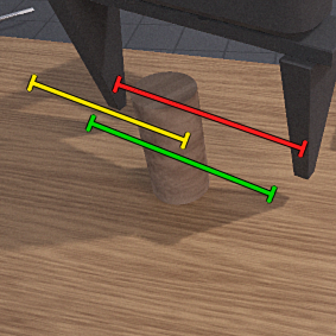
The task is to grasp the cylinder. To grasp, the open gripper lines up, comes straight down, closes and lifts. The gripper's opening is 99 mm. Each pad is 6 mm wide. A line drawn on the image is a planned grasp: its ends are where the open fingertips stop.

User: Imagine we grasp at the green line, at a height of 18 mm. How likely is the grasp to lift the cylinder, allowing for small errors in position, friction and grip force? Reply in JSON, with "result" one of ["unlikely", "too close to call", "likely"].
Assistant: {"result": "likely"}
